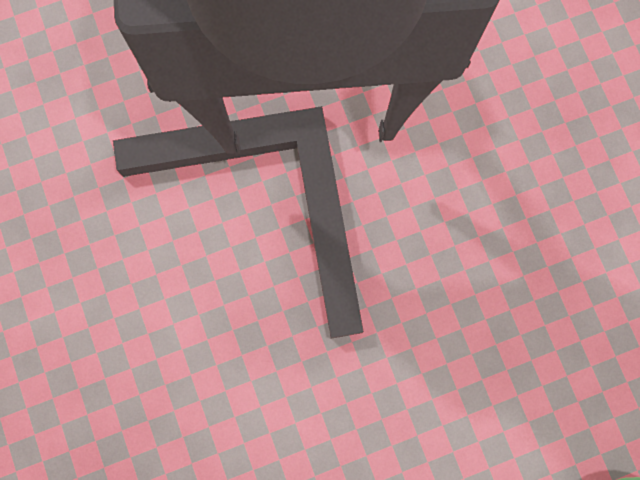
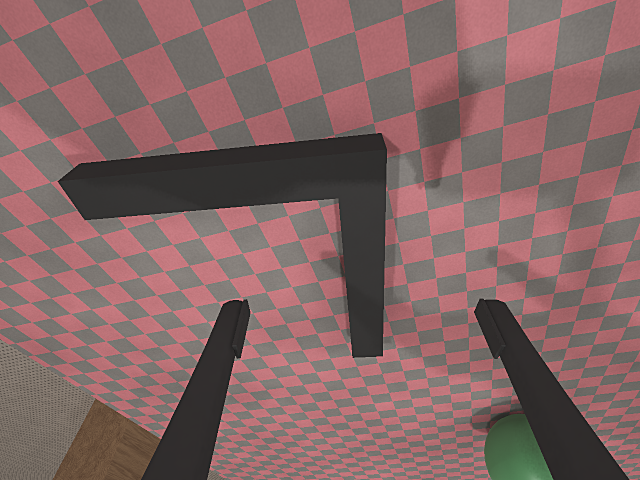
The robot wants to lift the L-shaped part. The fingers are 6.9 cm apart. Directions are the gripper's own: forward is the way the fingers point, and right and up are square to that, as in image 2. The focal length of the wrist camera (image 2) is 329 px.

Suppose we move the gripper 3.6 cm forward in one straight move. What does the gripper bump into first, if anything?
Nothing

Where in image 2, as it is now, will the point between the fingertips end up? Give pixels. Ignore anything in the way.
(354, 232)

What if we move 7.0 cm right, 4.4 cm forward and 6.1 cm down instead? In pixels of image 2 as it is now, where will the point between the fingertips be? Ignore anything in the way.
(483, 313)

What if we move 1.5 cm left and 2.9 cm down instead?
(315, 356)

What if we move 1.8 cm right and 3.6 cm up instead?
(446, 205)
